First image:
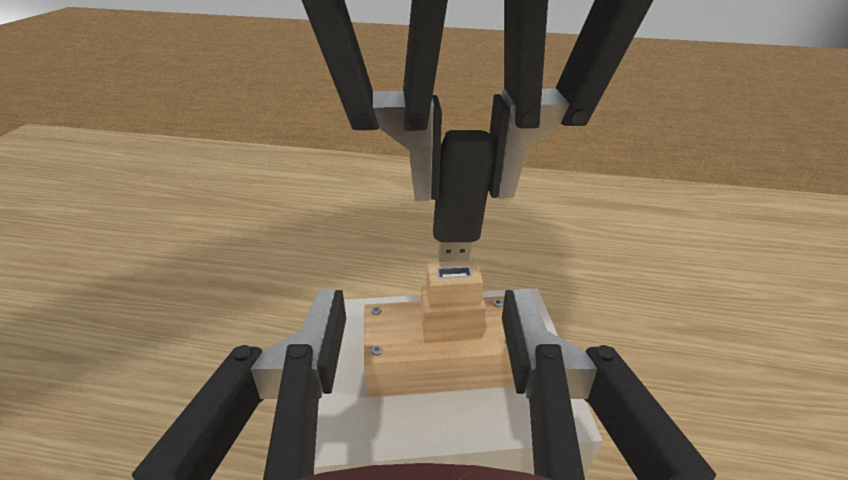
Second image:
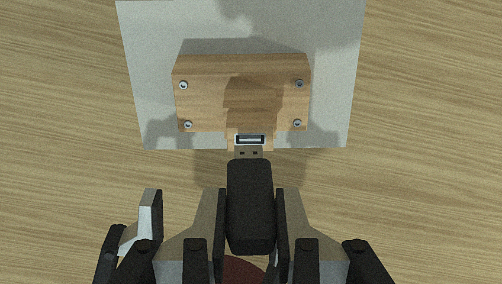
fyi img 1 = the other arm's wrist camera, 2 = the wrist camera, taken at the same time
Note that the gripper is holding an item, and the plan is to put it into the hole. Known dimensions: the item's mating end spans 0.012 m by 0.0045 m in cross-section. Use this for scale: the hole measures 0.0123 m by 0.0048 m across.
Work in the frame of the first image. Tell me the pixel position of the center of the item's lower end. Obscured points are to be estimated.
(453, 258)

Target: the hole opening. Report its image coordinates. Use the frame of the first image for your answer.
(454, 272)

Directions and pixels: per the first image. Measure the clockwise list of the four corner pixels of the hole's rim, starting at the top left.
(438, 269), (468, 267), (470, 275), (439, 277)

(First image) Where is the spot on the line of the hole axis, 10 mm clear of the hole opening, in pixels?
(455, 252)

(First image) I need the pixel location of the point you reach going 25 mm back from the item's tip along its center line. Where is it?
(459, 205)

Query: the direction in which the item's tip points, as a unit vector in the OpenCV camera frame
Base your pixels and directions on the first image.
[-0.05, 0.76, 0.64]

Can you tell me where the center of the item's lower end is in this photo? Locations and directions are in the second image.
(248, 148)

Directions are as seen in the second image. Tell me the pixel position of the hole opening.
(250, 139)

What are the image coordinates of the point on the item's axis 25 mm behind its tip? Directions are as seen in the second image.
(249, 189)

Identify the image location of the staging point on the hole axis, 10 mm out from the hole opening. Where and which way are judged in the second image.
(250, 152)

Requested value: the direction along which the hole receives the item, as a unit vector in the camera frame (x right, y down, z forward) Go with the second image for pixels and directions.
[0.00, -0.57, 0.82]

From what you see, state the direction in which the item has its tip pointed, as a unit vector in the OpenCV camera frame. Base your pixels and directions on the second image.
[-0.03, -0.60, 0.80]

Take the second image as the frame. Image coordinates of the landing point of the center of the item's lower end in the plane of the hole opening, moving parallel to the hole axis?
(248, 139)

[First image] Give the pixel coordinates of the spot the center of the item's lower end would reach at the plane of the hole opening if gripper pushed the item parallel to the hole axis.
(452, 272)

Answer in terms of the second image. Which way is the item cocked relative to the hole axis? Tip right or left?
Left

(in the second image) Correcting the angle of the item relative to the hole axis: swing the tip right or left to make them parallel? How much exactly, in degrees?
2 degrees right

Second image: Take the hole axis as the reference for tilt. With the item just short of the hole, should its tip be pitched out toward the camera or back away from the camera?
Back away from the camera

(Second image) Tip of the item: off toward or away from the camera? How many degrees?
Toward, 3°

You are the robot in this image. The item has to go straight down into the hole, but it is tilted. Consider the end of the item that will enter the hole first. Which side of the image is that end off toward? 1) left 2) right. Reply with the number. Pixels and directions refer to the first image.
1

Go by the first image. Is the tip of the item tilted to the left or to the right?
The tip is tilted to the left.
